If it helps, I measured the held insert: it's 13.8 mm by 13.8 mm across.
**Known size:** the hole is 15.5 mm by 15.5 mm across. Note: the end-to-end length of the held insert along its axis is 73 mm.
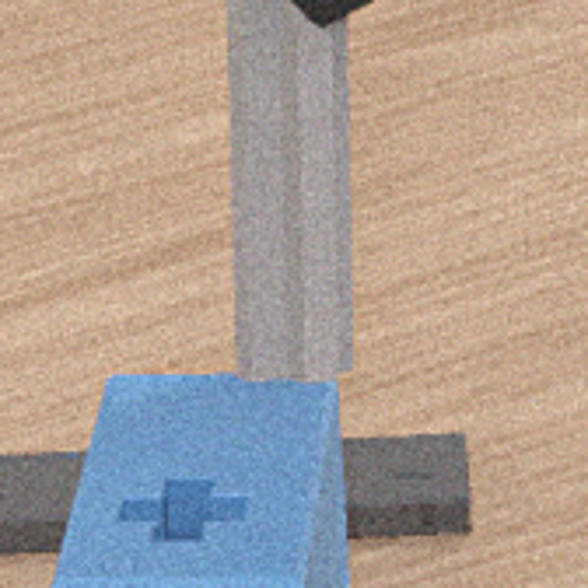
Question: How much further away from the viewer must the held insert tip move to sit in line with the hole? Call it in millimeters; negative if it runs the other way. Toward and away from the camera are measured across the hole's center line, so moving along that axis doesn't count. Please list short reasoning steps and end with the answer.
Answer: Tip at (295, 374), hole at (182, 507)
Gap along the axis ≈ 12.8 mm
Pushed straight in, it lands at (301, 467)
Its miss has a component of 30.9 px away from the viewer
Scale that way ≈ 3.9 px/mm
Offset = 30.9 / 3.9 = 7.9 mm
Answer: -7.9
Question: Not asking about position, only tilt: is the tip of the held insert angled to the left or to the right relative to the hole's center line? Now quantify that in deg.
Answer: 3° left
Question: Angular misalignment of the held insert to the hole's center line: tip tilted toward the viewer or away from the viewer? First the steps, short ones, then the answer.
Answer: If it were straight, the held insert would be seen about 63° from end-on
It's seen about 81° from end-on
Its tail end leans 81 - 63 = 18° away from the viewer, so its tip points toward the viewer
Answer: Toward
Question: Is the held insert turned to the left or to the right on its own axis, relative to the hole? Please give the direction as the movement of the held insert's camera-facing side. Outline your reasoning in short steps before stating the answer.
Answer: Across its tip, its midline runs from (244, 379) to (345, 368)
Matched to the hole, that would run from (238, 374) to (352, 373)
So it's rolled about 33° to the right
Answer: Right
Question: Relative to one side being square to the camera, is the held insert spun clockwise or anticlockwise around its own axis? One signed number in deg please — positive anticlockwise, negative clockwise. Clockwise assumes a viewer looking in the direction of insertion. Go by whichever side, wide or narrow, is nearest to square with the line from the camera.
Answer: 27
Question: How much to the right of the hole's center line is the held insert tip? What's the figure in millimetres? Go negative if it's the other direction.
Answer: 14.8
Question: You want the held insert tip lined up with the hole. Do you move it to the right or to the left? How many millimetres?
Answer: 14.8 mm left
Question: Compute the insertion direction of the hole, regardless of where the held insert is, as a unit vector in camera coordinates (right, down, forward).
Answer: [0.07, 0.84, 0.54]
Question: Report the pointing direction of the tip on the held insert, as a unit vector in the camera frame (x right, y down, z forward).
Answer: [0.03, 0.96, 0.27]
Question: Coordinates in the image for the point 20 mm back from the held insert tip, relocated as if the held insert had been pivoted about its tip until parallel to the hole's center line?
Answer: (285, 222)
